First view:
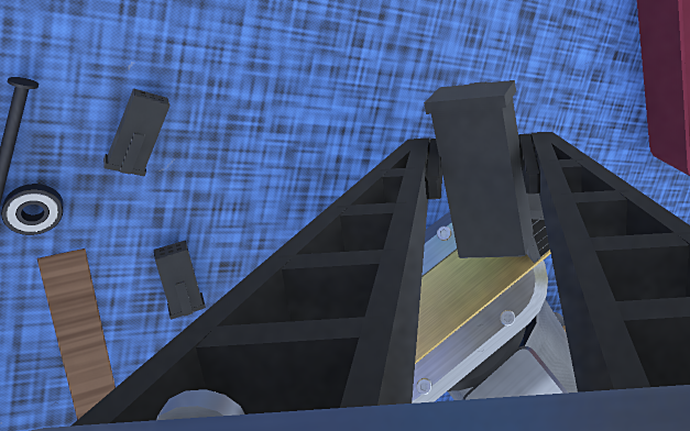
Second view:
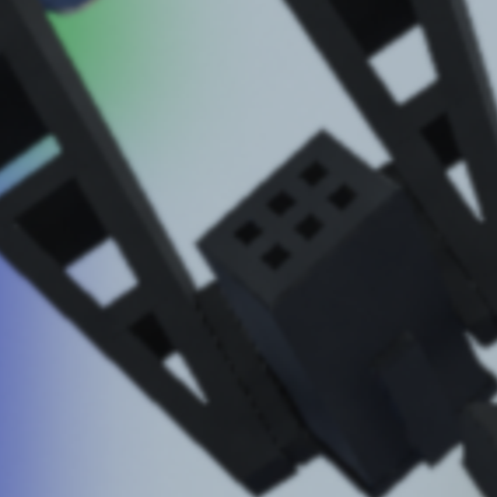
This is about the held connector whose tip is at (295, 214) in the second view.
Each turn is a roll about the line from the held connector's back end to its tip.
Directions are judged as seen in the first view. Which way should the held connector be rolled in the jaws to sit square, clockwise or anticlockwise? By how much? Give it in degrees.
15° anticlockwise
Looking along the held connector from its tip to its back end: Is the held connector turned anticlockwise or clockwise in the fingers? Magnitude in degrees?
15° anticlockwise
